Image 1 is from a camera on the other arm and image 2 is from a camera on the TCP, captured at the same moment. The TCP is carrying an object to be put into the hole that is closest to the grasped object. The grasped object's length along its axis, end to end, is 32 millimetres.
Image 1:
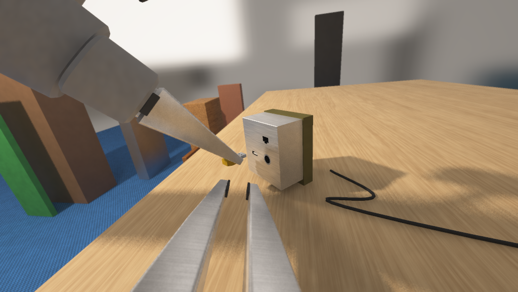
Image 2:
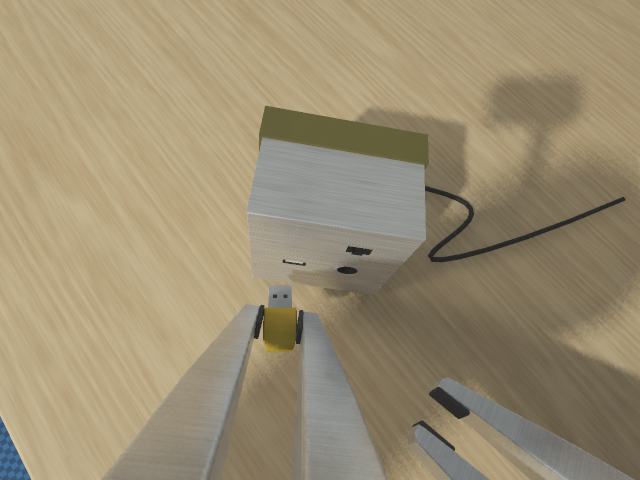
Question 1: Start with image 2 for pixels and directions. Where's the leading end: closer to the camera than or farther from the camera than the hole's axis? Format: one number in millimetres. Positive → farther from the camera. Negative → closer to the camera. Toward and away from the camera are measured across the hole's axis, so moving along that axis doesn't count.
-1.6
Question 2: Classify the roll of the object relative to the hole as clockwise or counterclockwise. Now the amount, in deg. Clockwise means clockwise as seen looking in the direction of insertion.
0 degrees
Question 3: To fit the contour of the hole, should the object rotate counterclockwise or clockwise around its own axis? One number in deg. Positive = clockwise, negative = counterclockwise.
0
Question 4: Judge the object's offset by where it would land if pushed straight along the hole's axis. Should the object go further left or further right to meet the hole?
right
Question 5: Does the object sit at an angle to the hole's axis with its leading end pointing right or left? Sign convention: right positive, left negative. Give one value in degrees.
-8
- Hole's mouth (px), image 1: (254, 153)
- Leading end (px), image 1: (243, 154)
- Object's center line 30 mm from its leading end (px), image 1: (226, 162)
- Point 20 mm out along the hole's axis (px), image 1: (242, 157)
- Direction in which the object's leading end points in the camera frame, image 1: [0.73, -0.31, 0.61]
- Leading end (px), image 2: (280, 286)
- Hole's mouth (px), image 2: (294, 262)
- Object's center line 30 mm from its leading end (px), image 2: (279, 346)
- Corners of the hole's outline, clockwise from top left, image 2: (282, 259), (306, 262), (305, 266), (282, 262)
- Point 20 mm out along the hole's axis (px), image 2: (289, 298)
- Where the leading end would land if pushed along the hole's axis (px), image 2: (284, 260)
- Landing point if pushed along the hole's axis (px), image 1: (252, 151)
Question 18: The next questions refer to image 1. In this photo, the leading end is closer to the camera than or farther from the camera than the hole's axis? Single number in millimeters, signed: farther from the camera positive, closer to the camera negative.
4.2
